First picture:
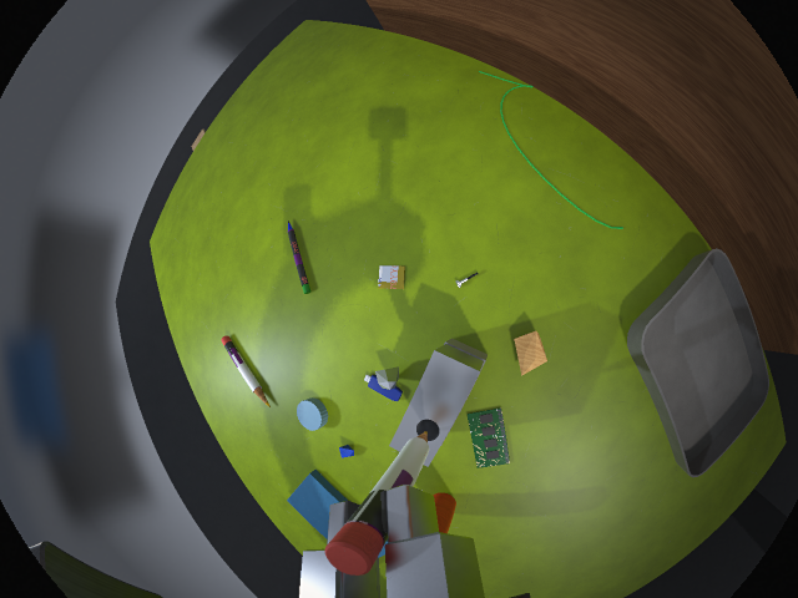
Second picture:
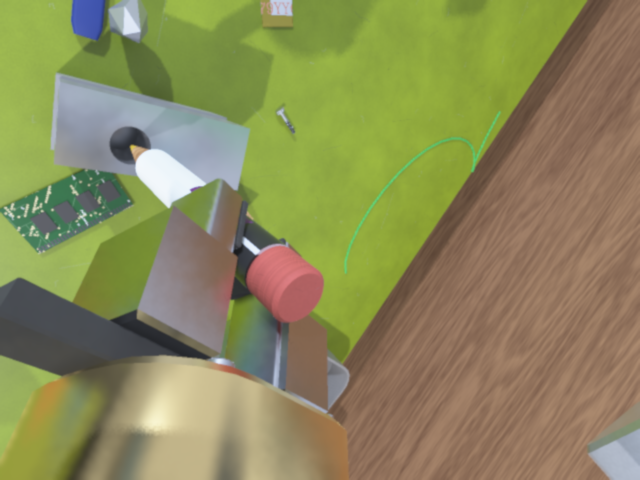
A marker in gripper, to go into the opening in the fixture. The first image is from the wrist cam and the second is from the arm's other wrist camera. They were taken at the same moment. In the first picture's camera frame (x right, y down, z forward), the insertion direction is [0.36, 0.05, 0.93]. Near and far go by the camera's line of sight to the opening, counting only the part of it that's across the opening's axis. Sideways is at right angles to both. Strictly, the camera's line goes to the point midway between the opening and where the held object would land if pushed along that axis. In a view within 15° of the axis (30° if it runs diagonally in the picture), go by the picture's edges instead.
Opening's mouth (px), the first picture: [427, 430]
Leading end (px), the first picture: [425, 432]
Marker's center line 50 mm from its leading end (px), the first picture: [411, 458]
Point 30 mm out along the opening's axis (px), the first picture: [415, 447]
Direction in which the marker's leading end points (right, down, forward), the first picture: [0.26, 0.15, 0.96]
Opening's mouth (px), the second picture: [130, 145]
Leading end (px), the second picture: [132, 146]
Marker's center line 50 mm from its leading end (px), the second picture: [169, 180]
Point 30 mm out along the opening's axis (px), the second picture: [141, 158]
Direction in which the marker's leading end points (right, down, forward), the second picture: [-0.61, -0.42, 0.67]
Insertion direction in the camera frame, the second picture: [-0.53, -0.36, 0.77]
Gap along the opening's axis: 4.3 mm
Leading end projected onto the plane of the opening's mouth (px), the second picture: [130, 145]
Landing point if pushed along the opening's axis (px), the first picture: [427, 430]

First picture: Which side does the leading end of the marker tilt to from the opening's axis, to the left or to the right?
Left

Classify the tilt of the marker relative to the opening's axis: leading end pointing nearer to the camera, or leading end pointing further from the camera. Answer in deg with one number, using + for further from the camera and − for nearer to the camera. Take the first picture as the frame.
8

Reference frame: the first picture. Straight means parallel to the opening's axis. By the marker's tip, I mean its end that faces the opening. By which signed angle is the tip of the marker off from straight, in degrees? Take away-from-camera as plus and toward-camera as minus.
+8°

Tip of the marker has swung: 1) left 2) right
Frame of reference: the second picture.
1

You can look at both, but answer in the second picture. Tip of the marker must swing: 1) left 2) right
2
